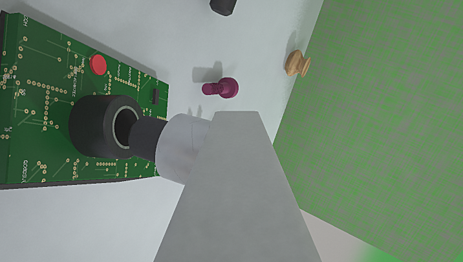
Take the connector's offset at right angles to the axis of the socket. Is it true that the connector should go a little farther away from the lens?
Yes
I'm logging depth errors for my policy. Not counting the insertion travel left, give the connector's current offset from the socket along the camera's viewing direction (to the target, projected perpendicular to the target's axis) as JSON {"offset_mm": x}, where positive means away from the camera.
{"offset_mm": -12}
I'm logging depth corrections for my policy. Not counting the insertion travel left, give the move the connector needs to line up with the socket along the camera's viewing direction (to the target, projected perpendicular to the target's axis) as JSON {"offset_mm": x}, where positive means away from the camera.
{"offset_mm": 12}
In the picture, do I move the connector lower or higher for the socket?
Move it higher in the picture.
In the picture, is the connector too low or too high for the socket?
It's too low in the picture.
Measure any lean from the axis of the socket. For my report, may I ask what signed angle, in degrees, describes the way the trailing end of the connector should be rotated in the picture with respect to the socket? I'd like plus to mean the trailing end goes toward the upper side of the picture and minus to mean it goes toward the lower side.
+12°
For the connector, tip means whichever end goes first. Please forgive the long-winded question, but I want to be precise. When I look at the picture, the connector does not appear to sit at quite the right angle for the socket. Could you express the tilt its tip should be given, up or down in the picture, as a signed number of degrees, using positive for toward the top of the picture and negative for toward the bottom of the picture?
-12°
